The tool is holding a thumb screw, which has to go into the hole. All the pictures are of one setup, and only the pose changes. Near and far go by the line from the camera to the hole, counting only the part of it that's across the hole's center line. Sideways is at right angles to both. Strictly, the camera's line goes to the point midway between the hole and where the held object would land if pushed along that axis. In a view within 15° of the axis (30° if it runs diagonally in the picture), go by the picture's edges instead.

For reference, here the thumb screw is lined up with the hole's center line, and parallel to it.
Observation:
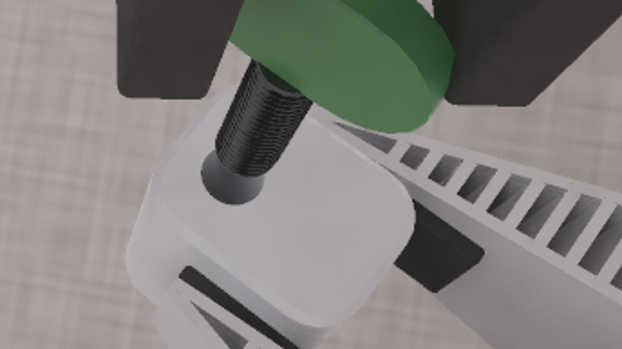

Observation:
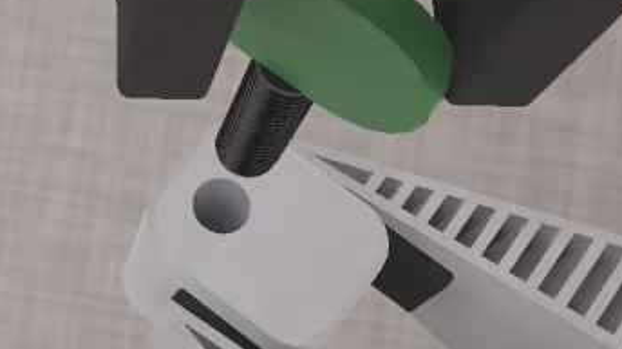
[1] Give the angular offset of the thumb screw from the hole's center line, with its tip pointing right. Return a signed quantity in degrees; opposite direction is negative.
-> 0.0

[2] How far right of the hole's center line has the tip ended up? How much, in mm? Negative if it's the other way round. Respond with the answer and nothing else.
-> -1

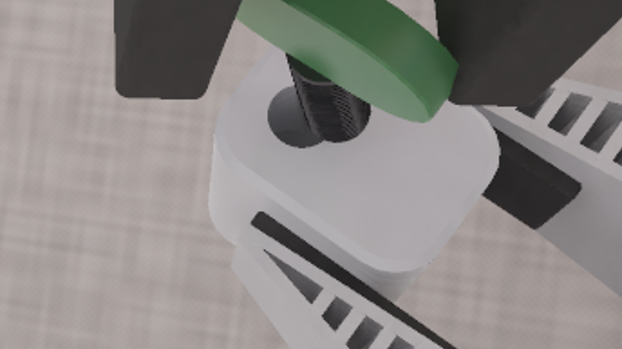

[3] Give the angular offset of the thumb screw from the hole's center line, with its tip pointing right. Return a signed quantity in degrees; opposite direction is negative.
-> 7.7

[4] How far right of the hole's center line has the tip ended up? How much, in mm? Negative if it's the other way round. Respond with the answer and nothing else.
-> 4

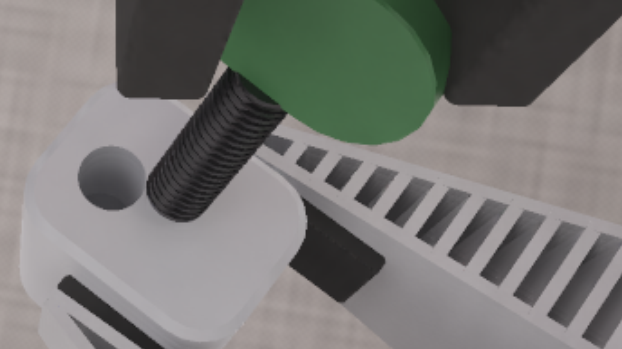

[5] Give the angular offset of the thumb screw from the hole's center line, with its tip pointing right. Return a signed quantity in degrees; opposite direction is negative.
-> -9.9

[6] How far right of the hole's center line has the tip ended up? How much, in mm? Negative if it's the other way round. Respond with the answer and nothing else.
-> 8

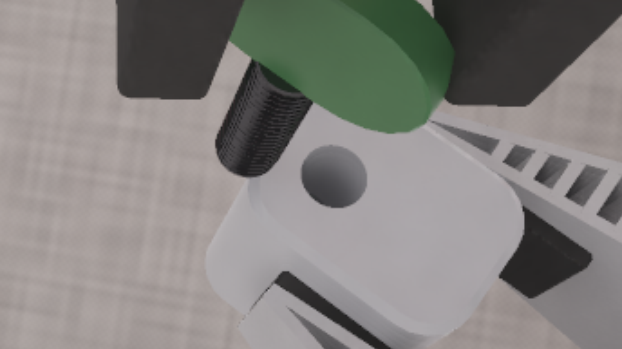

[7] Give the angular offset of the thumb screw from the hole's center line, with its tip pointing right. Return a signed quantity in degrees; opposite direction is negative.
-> 0.0

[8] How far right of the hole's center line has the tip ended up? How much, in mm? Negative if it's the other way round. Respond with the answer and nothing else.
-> -11

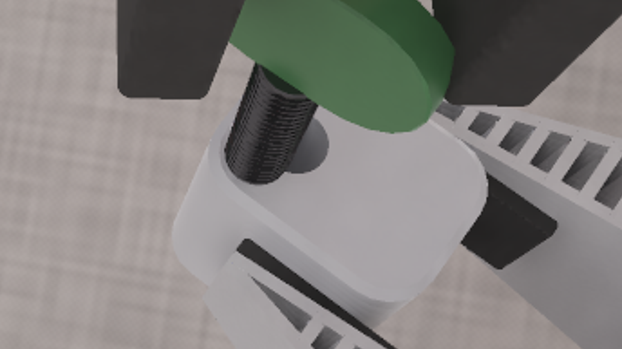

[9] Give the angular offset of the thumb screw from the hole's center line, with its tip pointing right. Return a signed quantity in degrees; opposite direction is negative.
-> 2.3

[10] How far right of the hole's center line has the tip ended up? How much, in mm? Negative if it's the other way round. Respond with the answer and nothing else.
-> -3

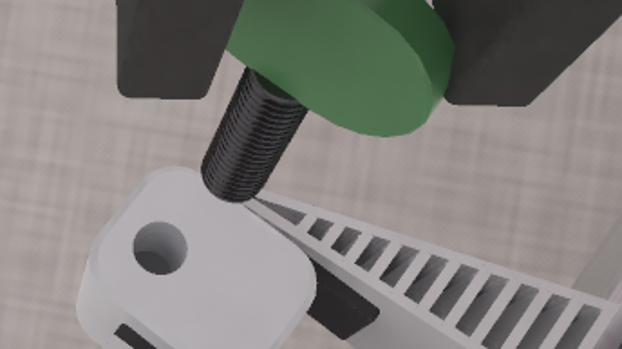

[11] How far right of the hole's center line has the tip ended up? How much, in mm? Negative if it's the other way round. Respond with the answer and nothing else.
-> 4

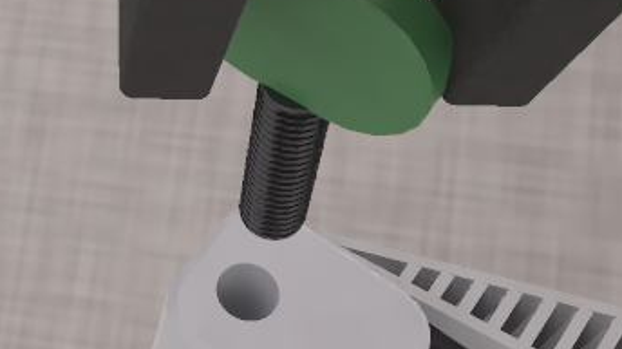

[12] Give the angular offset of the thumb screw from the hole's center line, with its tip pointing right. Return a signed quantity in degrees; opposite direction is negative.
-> 5.3

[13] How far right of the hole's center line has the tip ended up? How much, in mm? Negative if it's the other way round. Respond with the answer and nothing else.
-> -1
